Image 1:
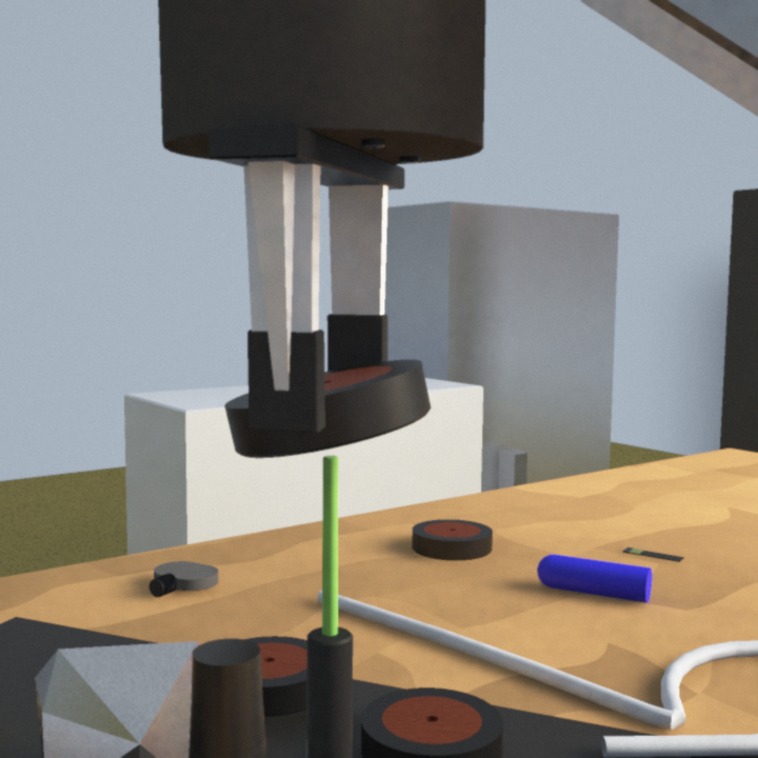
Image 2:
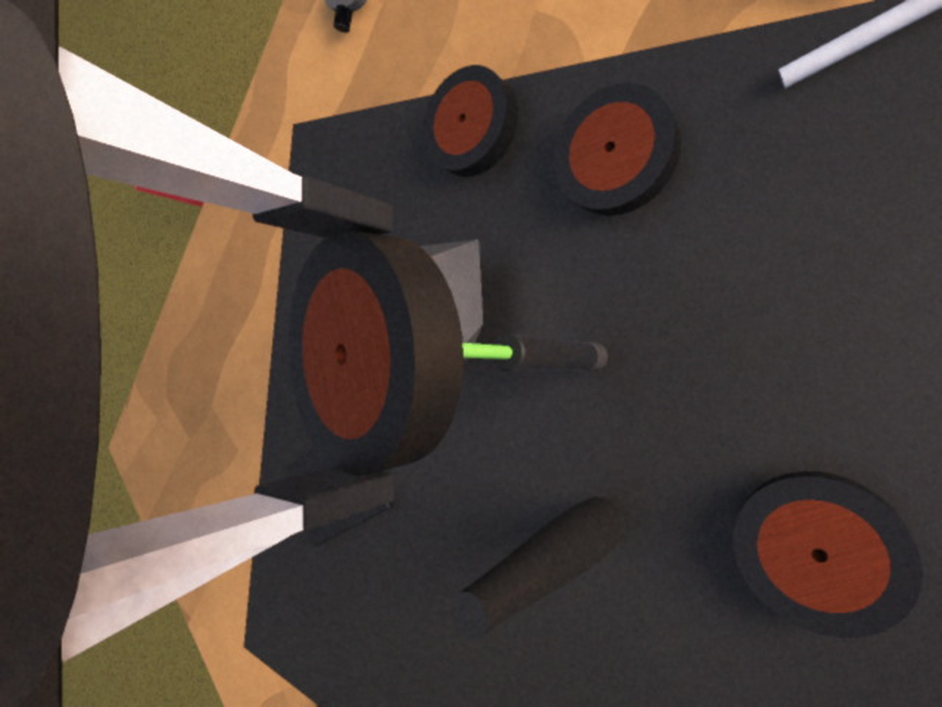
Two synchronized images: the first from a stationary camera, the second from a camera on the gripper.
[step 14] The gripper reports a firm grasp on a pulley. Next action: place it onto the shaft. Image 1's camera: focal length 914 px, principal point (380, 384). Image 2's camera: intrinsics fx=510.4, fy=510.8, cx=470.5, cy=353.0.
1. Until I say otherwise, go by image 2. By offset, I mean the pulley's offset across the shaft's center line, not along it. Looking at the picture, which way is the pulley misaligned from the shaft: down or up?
Down
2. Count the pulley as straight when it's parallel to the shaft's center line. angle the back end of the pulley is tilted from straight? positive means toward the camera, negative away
-12°
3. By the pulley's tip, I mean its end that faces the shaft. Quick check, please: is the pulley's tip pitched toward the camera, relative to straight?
Yes
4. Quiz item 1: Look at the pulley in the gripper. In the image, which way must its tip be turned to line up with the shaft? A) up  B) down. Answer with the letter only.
B
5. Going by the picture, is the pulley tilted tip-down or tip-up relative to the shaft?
tip-up
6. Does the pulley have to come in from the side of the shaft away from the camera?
No
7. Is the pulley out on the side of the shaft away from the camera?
No
